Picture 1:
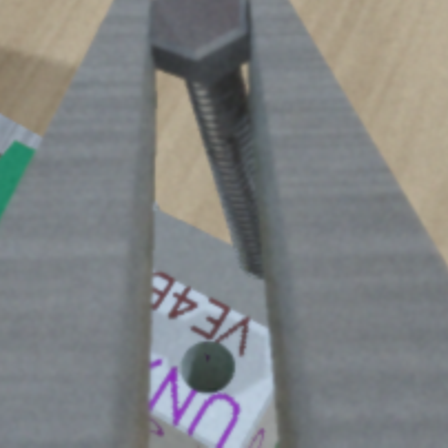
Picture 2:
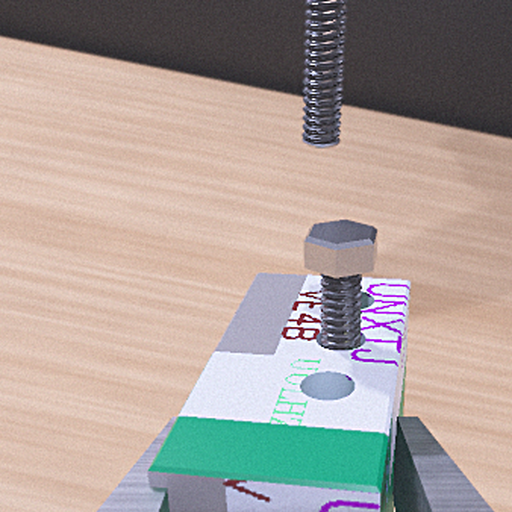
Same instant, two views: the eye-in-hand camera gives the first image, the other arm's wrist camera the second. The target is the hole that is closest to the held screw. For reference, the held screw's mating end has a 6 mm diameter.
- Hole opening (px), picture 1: [207, 366]
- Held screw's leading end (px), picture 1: [262, 258]
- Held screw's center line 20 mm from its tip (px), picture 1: [236, 160]
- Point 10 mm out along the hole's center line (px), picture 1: [201, 328]
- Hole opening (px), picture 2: [351, 300]
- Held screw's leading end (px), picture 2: [320, 142]
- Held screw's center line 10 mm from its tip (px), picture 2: [323, 74]
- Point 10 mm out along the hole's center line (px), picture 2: [352, 240]
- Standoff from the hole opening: 23.2 mm
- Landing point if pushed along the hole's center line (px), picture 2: [322, 282]
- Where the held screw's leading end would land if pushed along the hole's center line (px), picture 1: [270, 353]

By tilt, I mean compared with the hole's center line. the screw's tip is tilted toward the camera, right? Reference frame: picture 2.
no

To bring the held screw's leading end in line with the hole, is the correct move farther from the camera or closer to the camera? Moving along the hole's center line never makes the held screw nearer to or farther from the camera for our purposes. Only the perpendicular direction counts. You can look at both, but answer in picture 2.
Closer

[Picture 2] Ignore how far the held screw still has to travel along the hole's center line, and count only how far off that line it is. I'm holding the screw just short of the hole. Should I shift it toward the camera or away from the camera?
I should shift it toward the camera.

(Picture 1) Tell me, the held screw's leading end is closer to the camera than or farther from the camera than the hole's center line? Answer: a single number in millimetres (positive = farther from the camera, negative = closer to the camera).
0.9

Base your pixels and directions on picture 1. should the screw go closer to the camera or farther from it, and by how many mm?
closer to the camera, 0.9 mm
